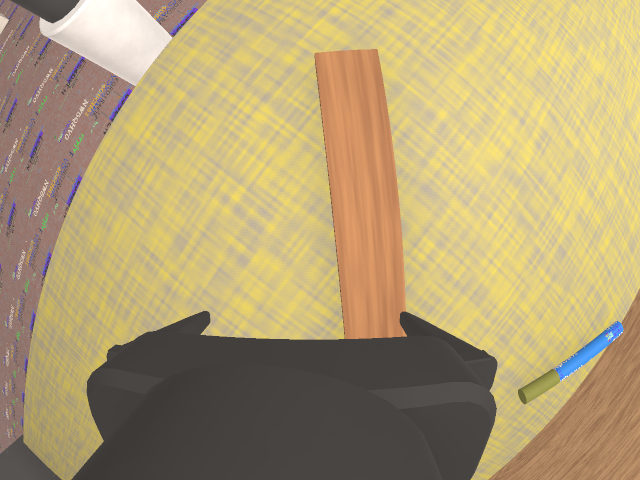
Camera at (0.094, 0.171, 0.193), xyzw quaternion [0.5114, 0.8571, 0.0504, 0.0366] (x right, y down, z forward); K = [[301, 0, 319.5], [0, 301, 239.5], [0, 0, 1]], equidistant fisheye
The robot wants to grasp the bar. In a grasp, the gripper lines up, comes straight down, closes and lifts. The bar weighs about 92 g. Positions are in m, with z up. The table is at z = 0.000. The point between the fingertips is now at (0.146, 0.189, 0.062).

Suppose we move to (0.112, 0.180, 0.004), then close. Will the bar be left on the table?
Yes

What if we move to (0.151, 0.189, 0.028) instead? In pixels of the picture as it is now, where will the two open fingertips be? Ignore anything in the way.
(227, 302) and (382, 302)

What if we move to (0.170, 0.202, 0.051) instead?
(222, 354) and (391, 356)
